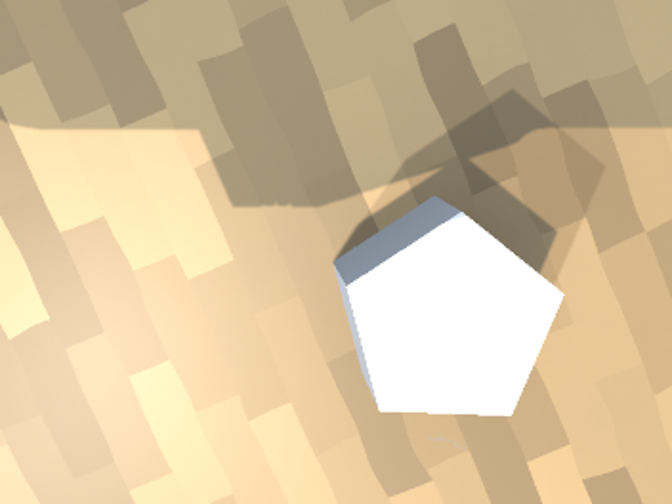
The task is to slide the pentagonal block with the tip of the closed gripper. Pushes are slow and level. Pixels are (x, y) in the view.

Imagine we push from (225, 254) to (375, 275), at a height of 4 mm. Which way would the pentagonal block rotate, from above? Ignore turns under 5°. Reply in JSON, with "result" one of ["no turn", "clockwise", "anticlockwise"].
{"result": "clockwise"}
